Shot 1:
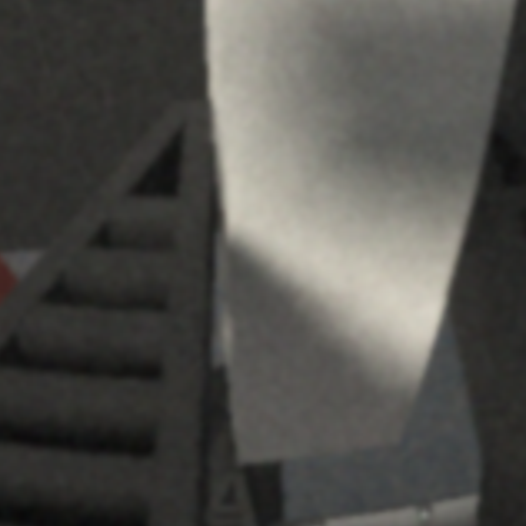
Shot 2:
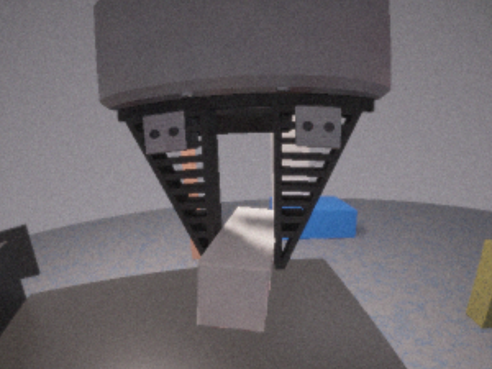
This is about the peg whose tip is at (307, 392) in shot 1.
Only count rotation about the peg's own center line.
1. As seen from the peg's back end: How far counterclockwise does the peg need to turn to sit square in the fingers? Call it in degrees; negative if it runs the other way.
-6
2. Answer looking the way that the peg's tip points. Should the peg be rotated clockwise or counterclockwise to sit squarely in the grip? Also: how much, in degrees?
clockwise, 6°
